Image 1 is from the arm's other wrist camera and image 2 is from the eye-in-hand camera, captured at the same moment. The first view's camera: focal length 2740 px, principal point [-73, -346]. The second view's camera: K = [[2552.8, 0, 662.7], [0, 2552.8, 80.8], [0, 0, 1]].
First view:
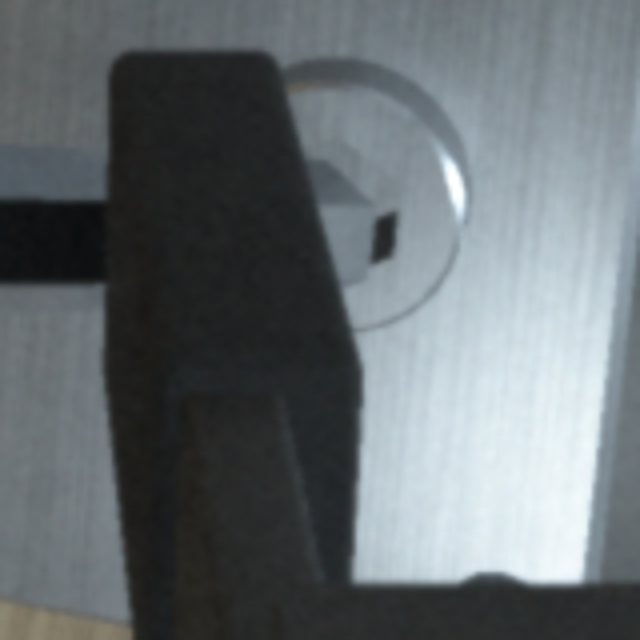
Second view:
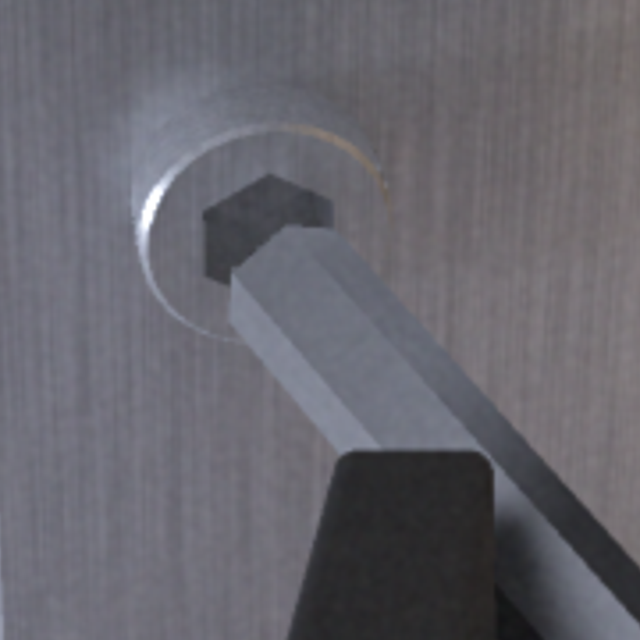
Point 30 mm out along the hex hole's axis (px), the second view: [354, 546]
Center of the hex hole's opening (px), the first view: [330, 209]
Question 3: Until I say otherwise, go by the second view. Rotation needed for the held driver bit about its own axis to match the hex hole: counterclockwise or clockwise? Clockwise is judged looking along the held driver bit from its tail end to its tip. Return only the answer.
Clockwise
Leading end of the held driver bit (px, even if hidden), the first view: [322, 231]
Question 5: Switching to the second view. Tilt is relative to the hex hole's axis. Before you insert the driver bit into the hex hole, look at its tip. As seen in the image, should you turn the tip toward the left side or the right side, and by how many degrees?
The right side, 20 degrees
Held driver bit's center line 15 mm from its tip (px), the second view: [426, 440]
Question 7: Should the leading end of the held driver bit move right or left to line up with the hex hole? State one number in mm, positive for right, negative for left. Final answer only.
0
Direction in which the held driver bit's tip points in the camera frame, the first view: [0.61, 0.17, 0.77]
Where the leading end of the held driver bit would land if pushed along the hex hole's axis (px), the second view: [269, 238]
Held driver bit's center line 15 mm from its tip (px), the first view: [175, 230]
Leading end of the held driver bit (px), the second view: [278, 270]
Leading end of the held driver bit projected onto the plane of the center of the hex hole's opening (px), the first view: [330, 210]
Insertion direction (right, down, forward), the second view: [-0.27, -0.44, 0.85]
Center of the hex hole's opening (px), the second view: [269, 238]
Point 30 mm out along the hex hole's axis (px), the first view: [248, 411]
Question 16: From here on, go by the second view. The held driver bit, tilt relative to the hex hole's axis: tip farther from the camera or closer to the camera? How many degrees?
20° closer
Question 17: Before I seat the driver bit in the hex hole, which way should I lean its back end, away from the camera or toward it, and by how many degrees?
Toward the camera, by 20 degrees.
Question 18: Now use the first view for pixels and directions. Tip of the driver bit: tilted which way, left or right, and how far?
27° to the right
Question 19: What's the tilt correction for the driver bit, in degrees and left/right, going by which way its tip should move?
27° left
